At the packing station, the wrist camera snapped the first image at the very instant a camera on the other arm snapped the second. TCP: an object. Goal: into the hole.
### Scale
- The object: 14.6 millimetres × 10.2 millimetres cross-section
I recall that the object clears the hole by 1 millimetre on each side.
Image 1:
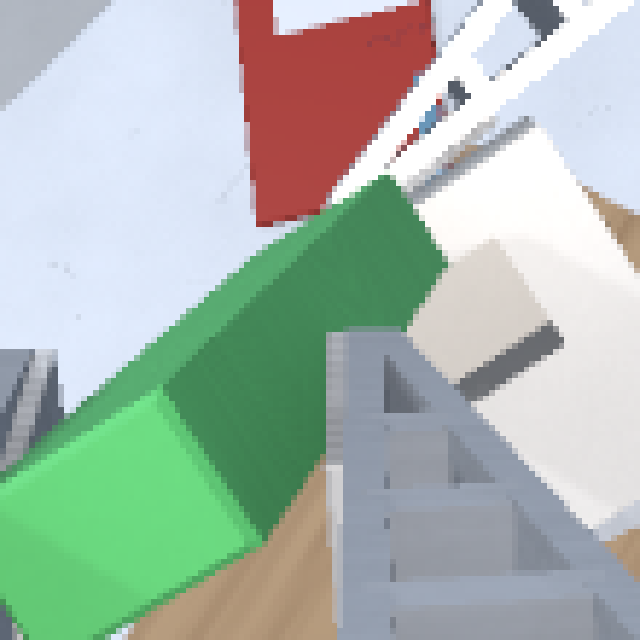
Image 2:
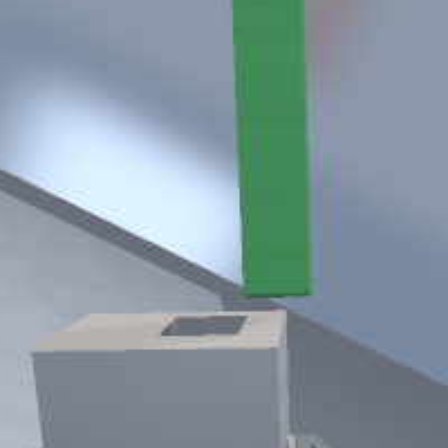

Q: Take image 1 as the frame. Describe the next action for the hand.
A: Tilt the object's back end 6.8° right and 5.3° up in the image, pivoting on its tip. Move the object 9.4 mm right and 8.1 mm down in the image. Then push it straight in.
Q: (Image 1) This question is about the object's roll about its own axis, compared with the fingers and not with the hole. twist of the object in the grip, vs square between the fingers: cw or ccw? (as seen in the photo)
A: ccw
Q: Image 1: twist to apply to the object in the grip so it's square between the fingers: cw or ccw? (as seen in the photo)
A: cw
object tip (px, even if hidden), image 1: (354, 256)
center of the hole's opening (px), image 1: (456, 338)
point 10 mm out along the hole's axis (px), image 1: (456, 352)
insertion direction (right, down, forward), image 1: [0.00, -0.10, 1.00]
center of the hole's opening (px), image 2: (205, 325)
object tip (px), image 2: (279, 297)
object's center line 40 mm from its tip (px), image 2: (271, 37)
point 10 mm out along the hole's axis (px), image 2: (201, 262)
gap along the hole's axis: 3.8 mm
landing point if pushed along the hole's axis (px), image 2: (280, 320)
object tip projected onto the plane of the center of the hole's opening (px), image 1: (356, 252)
